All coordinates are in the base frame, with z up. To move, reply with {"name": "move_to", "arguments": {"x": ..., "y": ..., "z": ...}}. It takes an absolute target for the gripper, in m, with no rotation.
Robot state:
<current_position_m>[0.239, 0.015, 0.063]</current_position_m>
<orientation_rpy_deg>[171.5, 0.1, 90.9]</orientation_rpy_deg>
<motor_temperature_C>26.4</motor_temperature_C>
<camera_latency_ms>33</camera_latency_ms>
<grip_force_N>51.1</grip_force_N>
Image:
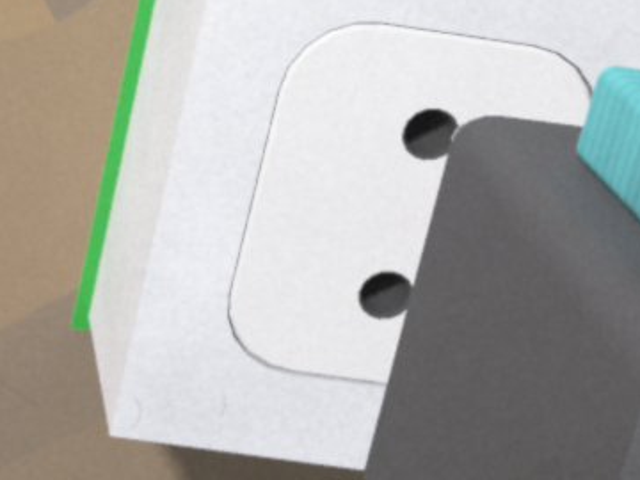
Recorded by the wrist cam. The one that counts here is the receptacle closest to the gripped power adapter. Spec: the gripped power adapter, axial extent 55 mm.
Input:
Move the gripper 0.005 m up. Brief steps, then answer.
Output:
Now at [0.239, 0.015, 0.063]
Move by [0.000, 0.000, 0.005]
x: 0.239 + 0.000 = 0.239
y: 0.015 + 0.000 = 0.015
z: 0.063 + 0.005 = 0.068
=> {"name": "move_to", "arguments": {"x": 0.239, "y": 0.015, "z": 0.068}}
